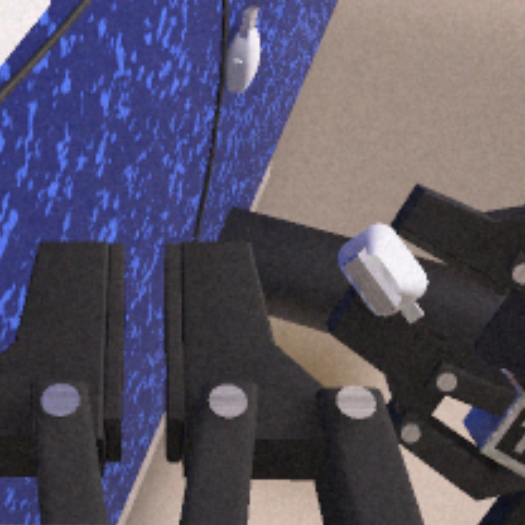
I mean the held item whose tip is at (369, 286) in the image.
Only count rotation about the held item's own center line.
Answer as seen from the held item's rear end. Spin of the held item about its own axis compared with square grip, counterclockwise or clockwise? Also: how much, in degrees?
21.9 degrees counterclockwise
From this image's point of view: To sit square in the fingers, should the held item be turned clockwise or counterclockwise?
counterclockwise
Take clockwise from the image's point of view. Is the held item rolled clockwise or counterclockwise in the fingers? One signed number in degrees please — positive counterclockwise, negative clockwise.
-21.9
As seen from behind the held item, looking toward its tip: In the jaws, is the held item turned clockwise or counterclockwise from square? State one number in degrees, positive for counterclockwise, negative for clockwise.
21.9
